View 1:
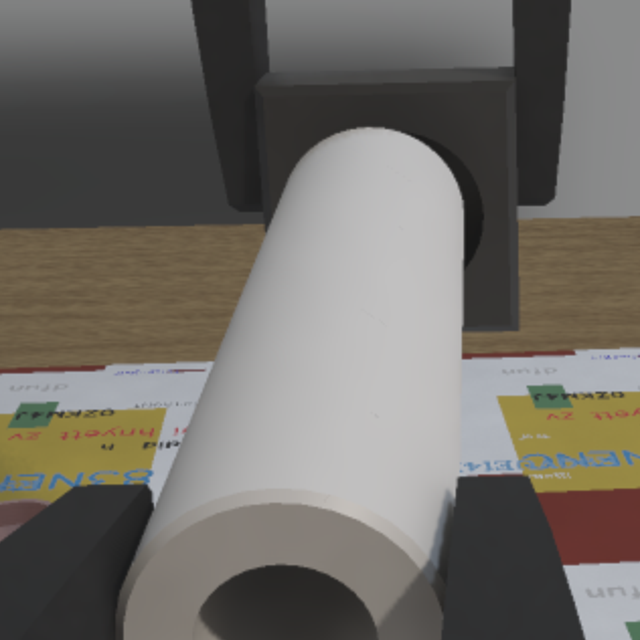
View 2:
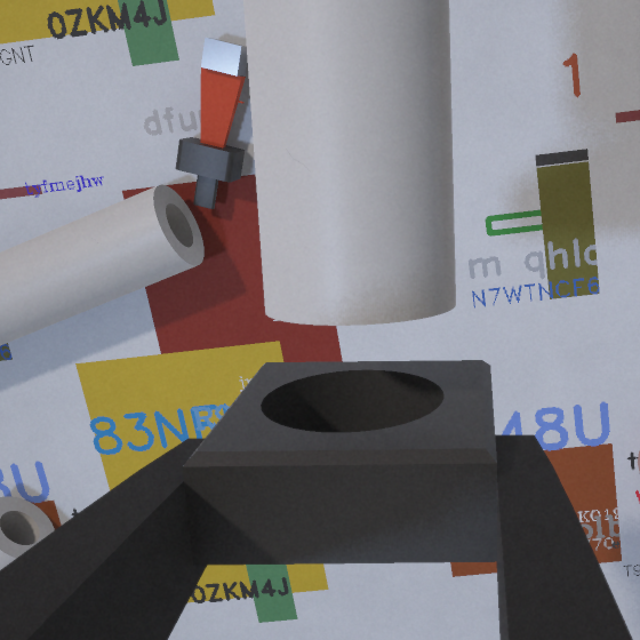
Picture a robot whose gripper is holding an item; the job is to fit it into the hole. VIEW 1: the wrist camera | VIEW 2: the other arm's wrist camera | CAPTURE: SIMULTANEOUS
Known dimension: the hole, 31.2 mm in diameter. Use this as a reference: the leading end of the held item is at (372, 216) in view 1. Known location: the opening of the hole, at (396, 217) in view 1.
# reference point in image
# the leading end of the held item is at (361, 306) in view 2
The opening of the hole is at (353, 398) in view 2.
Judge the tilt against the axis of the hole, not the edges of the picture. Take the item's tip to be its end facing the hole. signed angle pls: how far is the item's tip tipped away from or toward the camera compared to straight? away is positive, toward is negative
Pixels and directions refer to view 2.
-4°

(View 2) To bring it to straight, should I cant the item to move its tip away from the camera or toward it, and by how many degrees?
Tip away from the camera, 4°

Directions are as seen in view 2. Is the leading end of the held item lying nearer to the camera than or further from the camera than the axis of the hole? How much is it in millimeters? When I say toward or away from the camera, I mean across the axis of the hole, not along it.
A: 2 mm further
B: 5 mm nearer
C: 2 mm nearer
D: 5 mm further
B

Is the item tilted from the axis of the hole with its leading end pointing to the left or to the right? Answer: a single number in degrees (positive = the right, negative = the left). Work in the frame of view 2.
0
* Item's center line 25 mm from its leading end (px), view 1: (362, 266)
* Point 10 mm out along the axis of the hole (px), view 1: (393, 231)
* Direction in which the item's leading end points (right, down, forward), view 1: [-0.02, -0.37, 0.93]
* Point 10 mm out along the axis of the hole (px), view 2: (350, 342)
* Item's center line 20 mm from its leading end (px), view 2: (356, 180)
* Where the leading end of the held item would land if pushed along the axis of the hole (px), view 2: (366, 407)
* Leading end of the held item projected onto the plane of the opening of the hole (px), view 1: (379, 192)

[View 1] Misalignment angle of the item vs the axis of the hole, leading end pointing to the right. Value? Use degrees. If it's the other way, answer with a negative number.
0

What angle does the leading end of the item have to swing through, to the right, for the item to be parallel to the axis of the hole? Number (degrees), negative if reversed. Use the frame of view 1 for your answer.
0

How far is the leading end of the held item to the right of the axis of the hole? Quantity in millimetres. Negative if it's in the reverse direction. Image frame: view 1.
-3
